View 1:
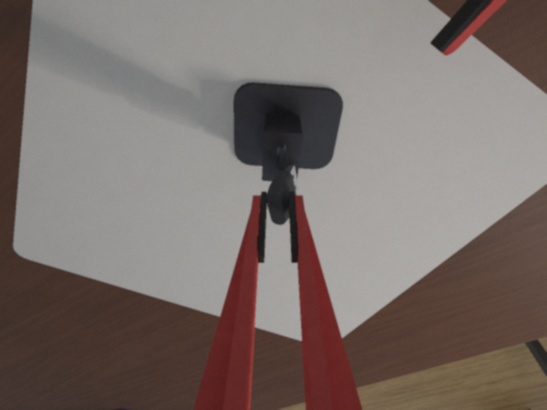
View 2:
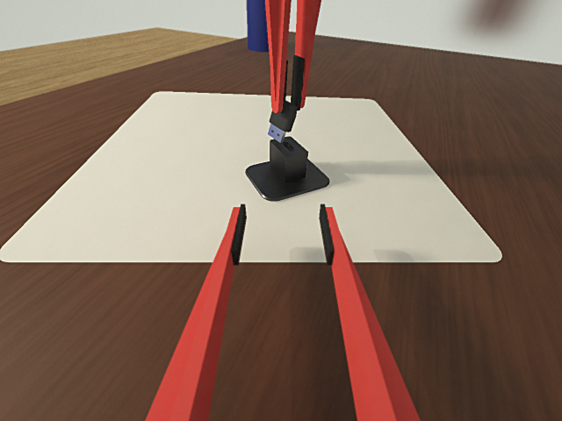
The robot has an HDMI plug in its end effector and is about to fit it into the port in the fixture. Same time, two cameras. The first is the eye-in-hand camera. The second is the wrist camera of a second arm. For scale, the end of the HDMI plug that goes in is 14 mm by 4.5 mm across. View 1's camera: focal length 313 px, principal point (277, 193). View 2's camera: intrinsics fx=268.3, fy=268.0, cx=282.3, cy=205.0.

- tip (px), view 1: (292, 177)
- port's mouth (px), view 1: (281, 158)
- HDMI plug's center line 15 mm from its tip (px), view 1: (283, 194)
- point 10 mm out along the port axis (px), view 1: (281, 169)
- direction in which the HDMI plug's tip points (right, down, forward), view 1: [0.31, -0.56, 0.77]
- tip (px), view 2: (275, 138)
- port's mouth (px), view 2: (288, 146)
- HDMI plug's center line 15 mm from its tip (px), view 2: (282, 118)
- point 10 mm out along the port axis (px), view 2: (289, 133)
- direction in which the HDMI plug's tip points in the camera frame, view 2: [-0.31, 0.81, 0.50]
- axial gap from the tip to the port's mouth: 3 mm
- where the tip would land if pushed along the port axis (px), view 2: (275, 142)
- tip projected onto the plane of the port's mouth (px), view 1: (292, 174)

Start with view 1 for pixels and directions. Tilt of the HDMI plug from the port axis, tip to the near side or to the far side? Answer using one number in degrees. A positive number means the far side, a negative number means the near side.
1.7

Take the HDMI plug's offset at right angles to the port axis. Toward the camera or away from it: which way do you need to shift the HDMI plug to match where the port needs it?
Toward

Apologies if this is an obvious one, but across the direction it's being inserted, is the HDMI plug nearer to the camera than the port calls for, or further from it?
further

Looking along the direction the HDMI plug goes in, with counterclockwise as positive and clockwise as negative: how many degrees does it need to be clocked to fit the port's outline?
-15.7°
